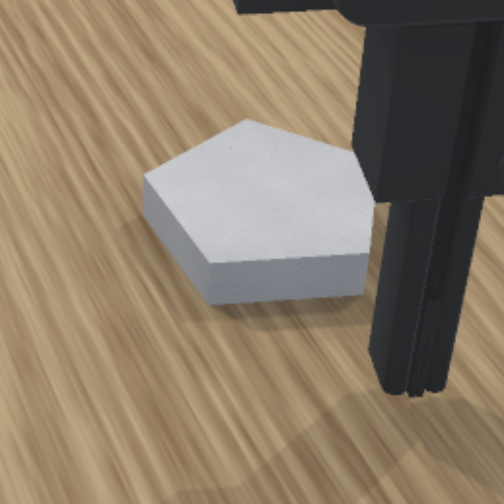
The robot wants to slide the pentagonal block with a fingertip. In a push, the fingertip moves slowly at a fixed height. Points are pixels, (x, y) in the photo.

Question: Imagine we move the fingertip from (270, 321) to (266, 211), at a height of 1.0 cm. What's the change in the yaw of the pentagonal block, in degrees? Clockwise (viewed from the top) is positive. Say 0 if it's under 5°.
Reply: 0
